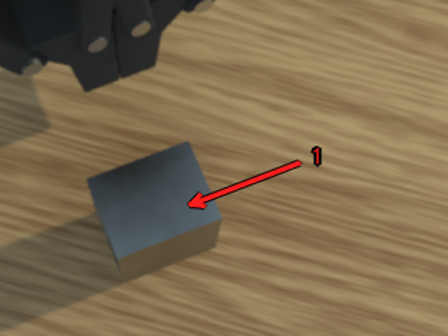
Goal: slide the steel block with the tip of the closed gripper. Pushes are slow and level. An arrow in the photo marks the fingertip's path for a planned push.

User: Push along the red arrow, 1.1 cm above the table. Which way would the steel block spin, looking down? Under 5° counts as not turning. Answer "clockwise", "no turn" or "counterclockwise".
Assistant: no turn
